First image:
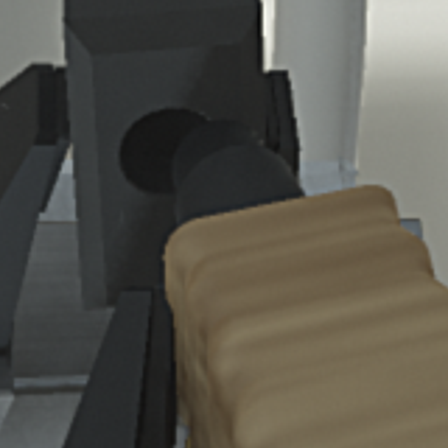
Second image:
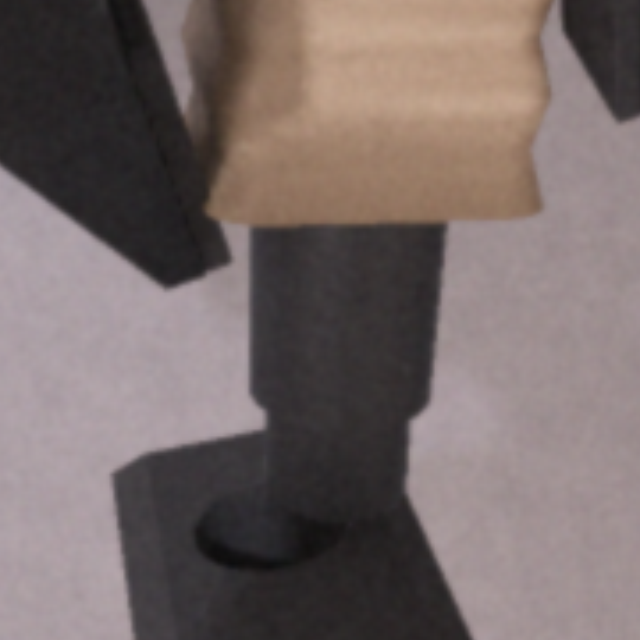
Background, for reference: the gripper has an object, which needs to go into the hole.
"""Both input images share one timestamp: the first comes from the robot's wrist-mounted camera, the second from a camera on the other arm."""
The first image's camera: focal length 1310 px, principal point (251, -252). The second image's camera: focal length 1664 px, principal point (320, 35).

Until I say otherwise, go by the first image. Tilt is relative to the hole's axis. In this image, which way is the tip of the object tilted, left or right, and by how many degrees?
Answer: Left, 10 degrees

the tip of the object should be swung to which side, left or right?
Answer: right

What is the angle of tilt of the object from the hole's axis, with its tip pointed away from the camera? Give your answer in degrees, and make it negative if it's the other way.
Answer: 1

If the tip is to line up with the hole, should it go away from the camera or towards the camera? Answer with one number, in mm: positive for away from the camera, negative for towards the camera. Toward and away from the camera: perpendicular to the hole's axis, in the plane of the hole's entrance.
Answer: -0.5

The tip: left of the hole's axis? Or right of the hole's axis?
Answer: right

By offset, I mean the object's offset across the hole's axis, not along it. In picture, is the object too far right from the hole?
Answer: Yes
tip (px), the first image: (216, 159)
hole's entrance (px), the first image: (171, 152)
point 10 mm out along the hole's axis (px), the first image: (178, 224)
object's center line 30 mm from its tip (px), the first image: (330, 399)
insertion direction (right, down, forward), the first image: [-0.12, -0.30, 0.95]
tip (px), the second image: (335, 486)
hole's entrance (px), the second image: (271, 521)
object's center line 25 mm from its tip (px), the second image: (355, 78)
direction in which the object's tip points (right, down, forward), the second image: [-0.04, 0.97, 0.24]
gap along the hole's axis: 1.5 mm
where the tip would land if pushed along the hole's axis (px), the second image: (337, 508)
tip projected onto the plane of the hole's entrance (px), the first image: (215, 149)
